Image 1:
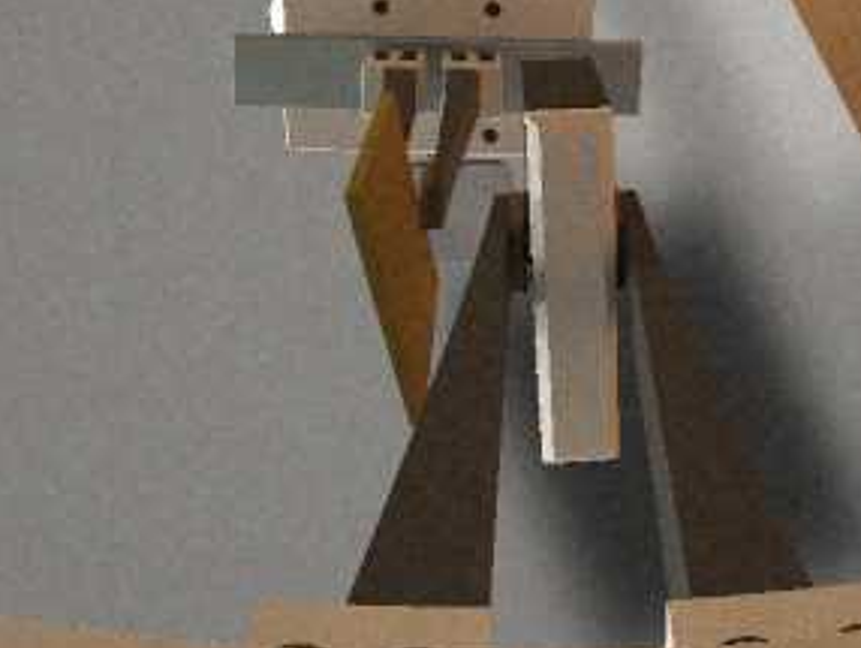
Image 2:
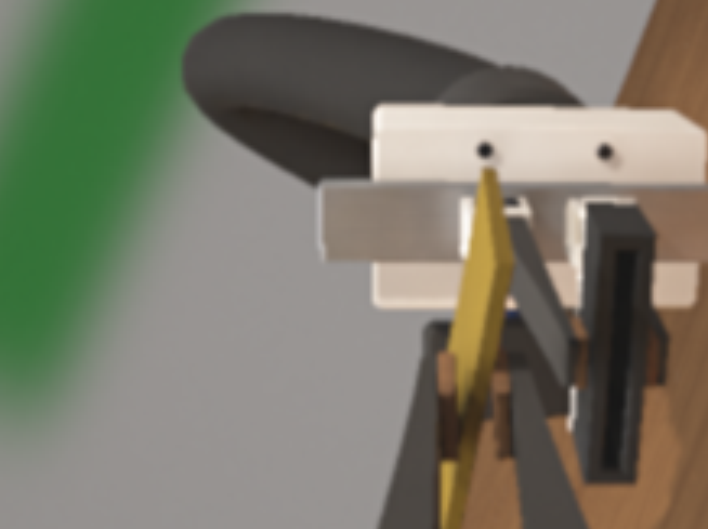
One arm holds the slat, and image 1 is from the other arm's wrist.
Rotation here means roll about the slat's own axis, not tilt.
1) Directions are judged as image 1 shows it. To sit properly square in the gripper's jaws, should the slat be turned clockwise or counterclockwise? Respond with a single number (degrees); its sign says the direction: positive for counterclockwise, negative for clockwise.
-13
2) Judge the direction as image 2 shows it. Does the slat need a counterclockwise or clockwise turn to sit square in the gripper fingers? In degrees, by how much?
Counterclockwise, 13°
